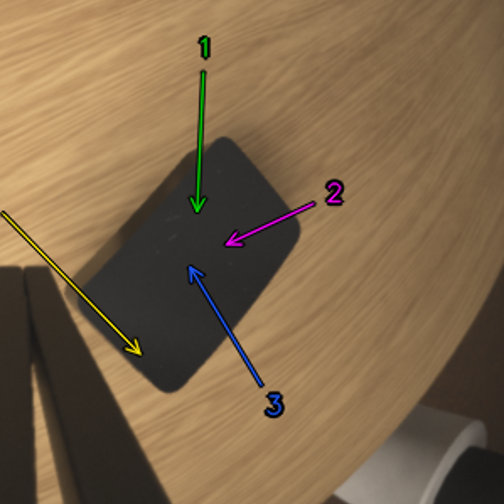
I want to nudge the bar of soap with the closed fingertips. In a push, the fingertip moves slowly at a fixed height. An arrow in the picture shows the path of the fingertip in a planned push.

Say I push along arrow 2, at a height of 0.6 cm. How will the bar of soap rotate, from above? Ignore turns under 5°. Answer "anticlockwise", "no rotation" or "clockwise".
no rotation

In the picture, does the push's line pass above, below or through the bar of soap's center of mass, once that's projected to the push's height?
Through it

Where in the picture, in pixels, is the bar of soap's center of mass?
(189, 263)

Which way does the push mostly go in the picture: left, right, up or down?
left
